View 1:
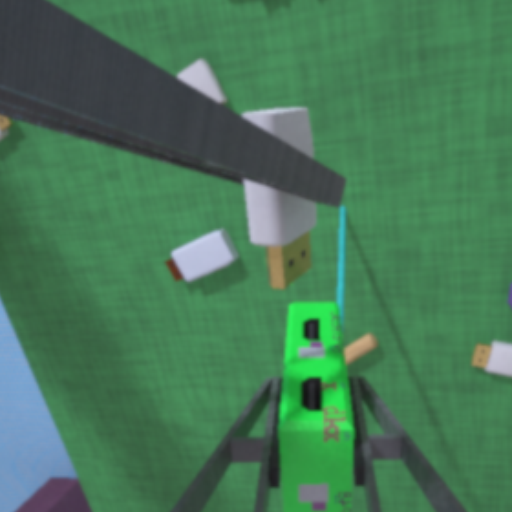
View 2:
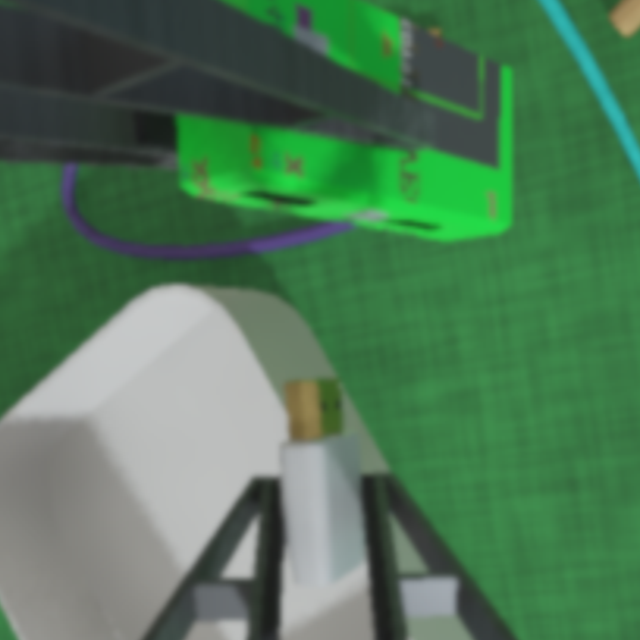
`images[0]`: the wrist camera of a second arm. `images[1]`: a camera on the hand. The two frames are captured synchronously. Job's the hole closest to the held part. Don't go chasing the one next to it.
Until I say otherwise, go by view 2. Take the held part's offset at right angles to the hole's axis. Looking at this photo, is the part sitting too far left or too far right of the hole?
It's sitting too far right.
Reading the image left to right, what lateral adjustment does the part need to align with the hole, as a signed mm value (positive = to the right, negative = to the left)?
-4.5 mm
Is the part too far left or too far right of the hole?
right
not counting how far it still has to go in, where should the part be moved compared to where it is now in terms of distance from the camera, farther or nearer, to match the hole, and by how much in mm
farther, 1.4 mm
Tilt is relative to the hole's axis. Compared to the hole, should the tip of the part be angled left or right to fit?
Right.
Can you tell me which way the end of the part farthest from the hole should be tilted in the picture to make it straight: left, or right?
Left
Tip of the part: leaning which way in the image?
Left
